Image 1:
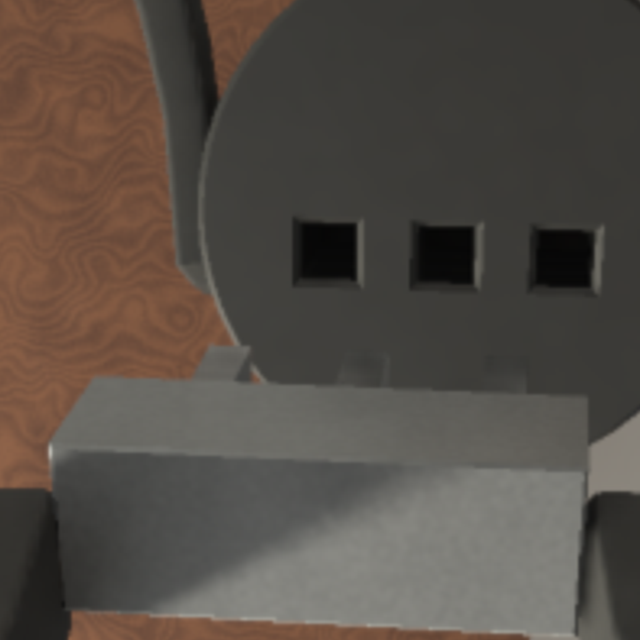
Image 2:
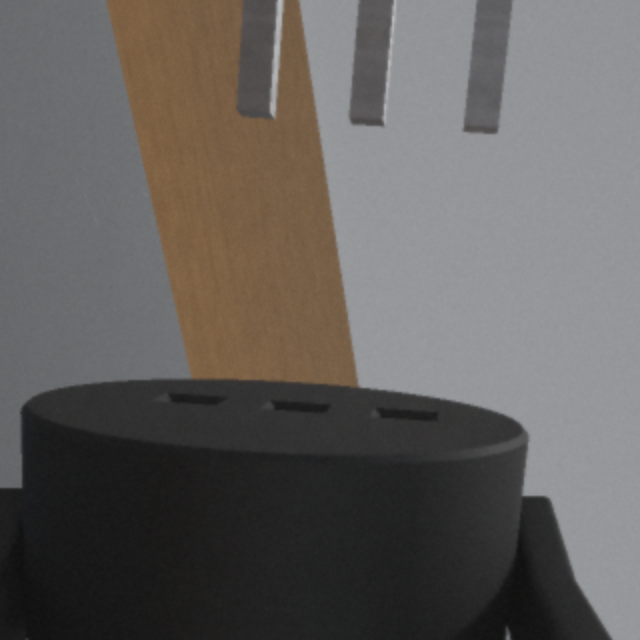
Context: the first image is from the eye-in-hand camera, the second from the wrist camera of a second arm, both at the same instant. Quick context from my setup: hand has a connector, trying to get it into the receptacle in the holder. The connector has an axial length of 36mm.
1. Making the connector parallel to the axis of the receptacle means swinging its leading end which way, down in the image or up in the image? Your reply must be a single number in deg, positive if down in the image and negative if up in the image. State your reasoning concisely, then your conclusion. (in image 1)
Leading end at (367, 370)
30 mm back along its center line: (325, 510)
If it were straight, that would be at (333, 474)
The difference has a component of 36.8 px down in the image
At about 13.2 px/mm, that's 36.8 / 13.2 = 2.8 mm
Its rear end leans asin(2.8 / 30) = 5° that way, so its leading end points up in the image
Final answer: 5
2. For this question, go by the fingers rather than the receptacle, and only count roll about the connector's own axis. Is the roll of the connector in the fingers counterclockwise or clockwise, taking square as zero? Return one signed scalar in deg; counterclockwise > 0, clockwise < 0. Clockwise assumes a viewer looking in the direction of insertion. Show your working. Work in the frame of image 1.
Across its leading end, its midline runs from (210, 364) to (527, 377)
Square in the fingers, that would run from (210, 365) to (527, 376)
So it's rolled about 0°
Final answer: 0
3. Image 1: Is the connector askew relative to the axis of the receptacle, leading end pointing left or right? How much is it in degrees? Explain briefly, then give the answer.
Leading end at (367, 370)
30 mm back along its center line: (325, 510)
If it were straight, that would be at (333, 474)
The difference has a component of 8.2 px left
At about 13.86 px/mm, that's 8.2 / 13.86 = 0.6 mm
Its rear end leans asin(0.6 / 30) = 1° that way, so its leading end points right
Final answer: right, 1 degree
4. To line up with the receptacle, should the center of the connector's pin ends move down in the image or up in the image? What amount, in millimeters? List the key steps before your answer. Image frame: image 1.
Leading end at (367, 370), receptacle at (446, 256)
Gap along the axis ≈ 29.9 mm
Pushed straight in, it lands at (391, 298)
Its miss has a component of 43.1 px down in the image
Scale that way ≈ 9.79 px/mm
Offset = 43.1 / 9.79 = 4.4 mm
Final answer: up, 4.4 mm
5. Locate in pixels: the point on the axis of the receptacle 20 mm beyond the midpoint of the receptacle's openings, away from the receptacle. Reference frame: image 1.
(436, 297)
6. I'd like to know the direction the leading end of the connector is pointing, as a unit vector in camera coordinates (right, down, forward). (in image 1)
[0.09, -0.46, 0.88]
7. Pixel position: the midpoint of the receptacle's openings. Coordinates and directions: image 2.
(297, 406)
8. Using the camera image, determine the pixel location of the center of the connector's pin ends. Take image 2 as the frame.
(367, 122)
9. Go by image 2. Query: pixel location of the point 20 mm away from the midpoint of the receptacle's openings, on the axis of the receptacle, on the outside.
(306, 216)
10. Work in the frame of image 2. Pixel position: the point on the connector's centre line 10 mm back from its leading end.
(376, 19)
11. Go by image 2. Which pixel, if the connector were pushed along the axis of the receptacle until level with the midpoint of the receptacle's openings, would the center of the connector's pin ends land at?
(349, 404)
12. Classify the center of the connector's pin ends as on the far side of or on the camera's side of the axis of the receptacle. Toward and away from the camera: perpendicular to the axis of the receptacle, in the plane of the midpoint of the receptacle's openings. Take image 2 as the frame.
far side
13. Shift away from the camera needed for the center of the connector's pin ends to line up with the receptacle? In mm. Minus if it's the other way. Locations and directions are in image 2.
-3.9
